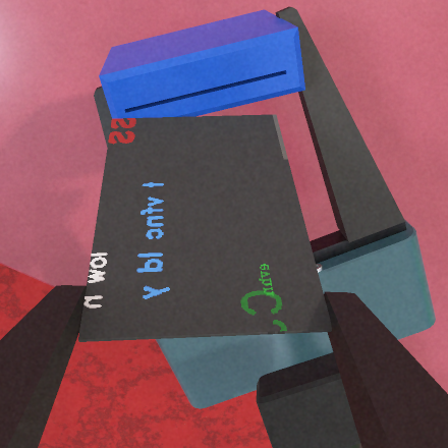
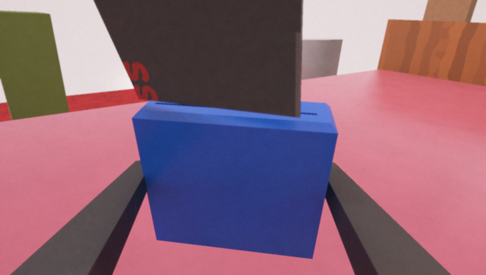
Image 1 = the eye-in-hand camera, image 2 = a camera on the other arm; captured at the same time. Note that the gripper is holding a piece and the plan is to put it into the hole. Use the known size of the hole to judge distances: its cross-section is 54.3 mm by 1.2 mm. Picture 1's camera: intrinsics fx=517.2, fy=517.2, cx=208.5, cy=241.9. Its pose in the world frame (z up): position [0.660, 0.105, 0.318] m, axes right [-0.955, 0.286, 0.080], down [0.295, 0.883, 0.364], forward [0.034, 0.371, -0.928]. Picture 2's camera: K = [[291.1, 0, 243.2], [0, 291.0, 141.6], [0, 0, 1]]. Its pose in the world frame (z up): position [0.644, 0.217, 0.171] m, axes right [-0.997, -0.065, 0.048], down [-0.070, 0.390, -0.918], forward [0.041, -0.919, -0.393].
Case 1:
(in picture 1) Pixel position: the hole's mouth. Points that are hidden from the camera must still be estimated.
(205, 91)
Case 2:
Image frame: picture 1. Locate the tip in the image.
(194, 117)
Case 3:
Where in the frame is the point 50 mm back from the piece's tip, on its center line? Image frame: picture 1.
(200, 220)
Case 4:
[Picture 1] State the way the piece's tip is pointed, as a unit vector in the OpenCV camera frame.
[-0.05, -0.71, 0.70]
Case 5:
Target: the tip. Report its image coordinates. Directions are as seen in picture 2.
(212, 107)
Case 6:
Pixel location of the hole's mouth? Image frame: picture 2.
(233, 108)
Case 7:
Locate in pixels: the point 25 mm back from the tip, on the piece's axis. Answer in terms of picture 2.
(193, 28)
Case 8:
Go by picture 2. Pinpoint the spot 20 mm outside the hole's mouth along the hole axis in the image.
(233, 46)
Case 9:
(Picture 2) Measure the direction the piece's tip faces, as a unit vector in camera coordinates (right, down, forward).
[0.12, 0.70, 0.70]
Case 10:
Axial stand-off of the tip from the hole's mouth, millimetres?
3 mm
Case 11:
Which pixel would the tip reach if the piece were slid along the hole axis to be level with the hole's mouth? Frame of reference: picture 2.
(213, 115)
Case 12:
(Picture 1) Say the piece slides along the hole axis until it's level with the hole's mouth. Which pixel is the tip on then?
(193, 114)
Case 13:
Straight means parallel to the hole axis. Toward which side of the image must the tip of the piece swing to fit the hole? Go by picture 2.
Left
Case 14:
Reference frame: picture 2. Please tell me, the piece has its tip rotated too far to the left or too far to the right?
Too far to the right.
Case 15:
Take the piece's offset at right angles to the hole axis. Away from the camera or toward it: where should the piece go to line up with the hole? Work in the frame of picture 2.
Away from it
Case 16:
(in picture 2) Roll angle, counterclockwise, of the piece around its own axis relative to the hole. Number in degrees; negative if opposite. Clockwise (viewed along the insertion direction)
-11
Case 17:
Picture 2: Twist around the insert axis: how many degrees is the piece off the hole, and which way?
11°, clockwise
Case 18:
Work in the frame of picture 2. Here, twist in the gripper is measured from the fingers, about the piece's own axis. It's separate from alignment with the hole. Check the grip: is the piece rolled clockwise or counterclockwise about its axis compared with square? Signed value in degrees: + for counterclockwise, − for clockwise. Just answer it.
+1
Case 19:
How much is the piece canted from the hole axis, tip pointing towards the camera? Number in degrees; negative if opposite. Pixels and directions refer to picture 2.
-14
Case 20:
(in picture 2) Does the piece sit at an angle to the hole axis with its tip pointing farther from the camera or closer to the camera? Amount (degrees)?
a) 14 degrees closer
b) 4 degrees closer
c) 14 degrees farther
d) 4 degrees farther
c
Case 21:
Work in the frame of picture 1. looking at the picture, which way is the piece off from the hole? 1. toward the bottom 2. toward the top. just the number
1
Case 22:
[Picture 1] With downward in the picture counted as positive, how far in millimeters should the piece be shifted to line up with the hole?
-8 mm
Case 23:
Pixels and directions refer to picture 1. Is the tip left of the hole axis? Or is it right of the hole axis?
Left
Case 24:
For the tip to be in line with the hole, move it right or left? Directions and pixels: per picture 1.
Right
